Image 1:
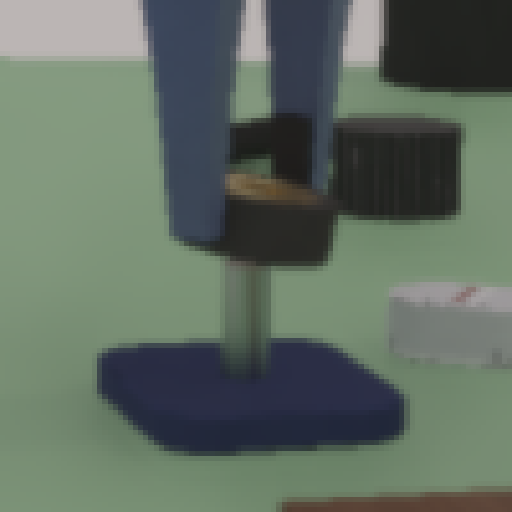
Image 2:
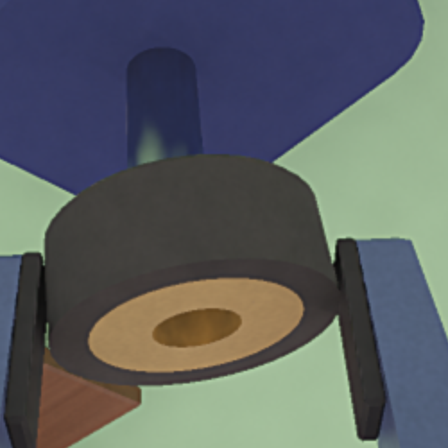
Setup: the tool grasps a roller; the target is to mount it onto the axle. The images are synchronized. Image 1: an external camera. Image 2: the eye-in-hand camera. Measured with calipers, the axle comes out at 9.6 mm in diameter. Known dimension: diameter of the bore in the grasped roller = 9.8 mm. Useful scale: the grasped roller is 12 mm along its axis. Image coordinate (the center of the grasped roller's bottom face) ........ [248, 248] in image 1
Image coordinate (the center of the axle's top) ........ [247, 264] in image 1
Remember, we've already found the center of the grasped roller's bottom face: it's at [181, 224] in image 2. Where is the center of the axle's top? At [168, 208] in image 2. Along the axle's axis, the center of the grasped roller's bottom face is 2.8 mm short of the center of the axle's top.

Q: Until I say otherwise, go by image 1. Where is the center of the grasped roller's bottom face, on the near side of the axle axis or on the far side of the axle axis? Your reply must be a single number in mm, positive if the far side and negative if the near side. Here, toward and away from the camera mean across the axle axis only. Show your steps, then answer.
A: Image 1: leading end at [248, 248], axle at [247, 264]
Image 2: leading end at [181, 224], axle at [168, 208]
Let g be the gap along the axis, d the offset away from image 1's camera, and s the offset to the right in image 1
s ≈ 0.2 mm
In image 1 it looks 3.1 mm out along the axis: 0.98 g + 0.2 d = 3.1
In image 2 it looks 1.5 mm across the axis (right is positive): 0.88 d + 0.48 s = 1.5
Solving: g = 2.8 mm, d = 1.6 mm
=> 1.6
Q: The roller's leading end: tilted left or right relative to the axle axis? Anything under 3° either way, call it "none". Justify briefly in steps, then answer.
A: Leading end at [248, 248]
10 mm back along its center line: [258, 199]
If it were straight, that would be at [250, 198]
The difference has a component of 8.6 px right
At about 5.12 px/mm, that's 8.6 / 5.12 = 1.7 mm
Its tail end leans asin(1.7 / 10) = 10° that way, so its leading end points left
=> left
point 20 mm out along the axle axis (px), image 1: [249, 163]
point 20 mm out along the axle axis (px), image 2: [176, 369]
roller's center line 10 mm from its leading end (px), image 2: [194, 308]
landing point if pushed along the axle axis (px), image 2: [180, 204]
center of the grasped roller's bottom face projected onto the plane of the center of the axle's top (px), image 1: [248, 262]
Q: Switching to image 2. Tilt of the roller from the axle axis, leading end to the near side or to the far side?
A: near side
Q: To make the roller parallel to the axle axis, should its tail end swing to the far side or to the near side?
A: near side
